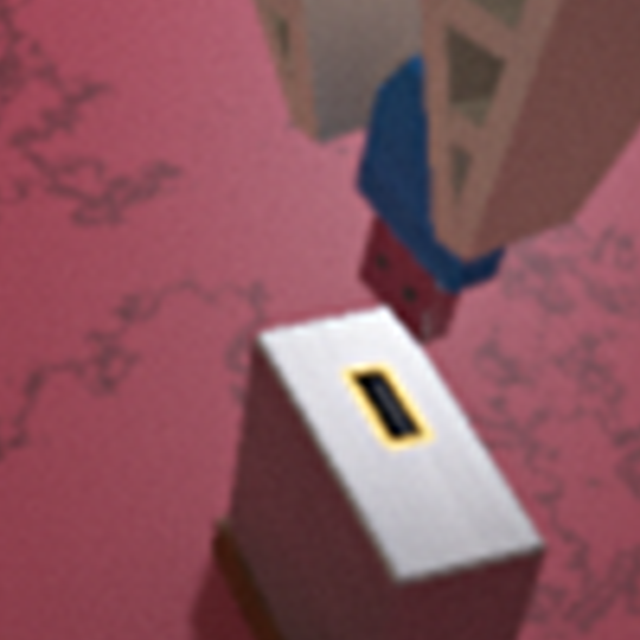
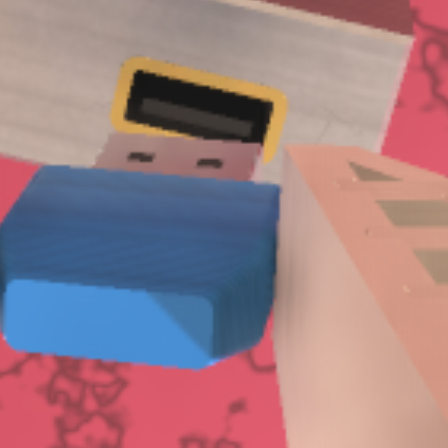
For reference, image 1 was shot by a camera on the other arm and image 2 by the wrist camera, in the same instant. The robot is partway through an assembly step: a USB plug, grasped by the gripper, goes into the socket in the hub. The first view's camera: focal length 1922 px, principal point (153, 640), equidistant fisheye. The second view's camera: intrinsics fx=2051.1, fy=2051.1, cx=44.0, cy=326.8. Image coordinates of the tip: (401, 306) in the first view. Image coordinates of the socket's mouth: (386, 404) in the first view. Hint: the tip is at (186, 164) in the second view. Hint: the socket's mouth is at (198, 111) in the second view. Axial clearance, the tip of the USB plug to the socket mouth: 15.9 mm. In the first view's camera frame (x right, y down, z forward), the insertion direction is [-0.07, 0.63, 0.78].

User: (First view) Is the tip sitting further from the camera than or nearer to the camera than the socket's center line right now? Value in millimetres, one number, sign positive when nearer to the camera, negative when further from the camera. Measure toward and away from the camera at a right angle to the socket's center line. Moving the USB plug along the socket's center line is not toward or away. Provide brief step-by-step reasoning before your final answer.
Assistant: The first view: tip at (401, 306), socket at (386, 404)
The second view: tip at (186, 164), socket at (198, 111)
Let g be the gap along the axis, d the offset away from the first view's camera, and s the offset to the right in the first view
s ≈ -0.7 mm
In the first view it looks 11.0 mm out along the axis: 0.73 g + 0.68 d = 11.0
In the second view it looks -0.3 mm across the axis (right is positive): 0.78 d - 0.62 s = -0.3
Solving: g = 15.9 mm, d = -0.9 mm
=> +0.9
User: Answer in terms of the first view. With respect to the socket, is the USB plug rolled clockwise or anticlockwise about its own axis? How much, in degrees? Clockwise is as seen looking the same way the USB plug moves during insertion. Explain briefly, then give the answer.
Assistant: Across its tip, its midline runs from (371, 271) to (432, 343)
Matched to the socket, that would run from (380, 269) to (423, 346)
So it's rolled about 11° anticlockwise
=> Anticlockwise, 11°
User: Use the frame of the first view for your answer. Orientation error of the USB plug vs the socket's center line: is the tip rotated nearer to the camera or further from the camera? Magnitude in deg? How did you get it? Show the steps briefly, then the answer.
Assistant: Tip at (401, 306)
10 mm back along its center line: (420, 244)
If it were straight, that would be at (416, 238)
The difference has a component of 5.2 px nearer to the camera
At about 5.65 px/mm, that's 5.2 / 5.65 = 0.9 mm
Its back end leans asin(0.9 / 10) = 5° that way, so its tip points further from the camera
=> Further, 5°
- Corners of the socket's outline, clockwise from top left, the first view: (347, 373), (383, 366), (426, 435), (390, 443)
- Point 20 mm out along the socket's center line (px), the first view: (414, 275)
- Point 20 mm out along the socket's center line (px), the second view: (185, 197)
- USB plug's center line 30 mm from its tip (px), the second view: (113, 312)
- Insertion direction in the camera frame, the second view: [0.12, -0.42, 0.90]
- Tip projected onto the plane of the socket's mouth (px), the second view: (196, 98)
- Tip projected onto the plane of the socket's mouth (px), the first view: (379, 408)
